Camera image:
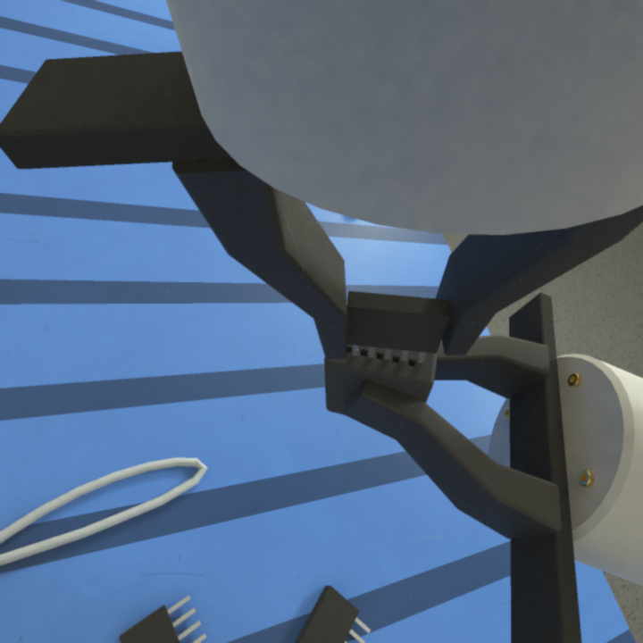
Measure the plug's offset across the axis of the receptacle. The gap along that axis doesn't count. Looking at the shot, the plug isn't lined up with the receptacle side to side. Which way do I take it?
Left
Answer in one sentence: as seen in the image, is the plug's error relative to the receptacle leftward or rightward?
Its error is rightward.
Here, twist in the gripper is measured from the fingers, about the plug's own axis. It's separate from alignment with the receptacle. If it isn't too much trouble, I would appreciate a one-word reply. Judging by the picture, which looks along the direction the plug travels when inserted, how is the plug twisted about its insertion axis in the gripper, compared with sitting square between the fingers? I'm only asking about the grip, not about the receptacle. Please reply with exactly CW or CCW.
CW
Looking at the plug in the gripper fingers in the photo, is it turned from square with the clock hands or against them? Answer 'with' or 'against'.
with
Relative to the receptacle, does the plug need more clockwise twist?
Yes.
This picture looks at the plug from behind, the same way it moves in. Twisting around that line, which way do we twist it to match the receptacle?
Clockwise.
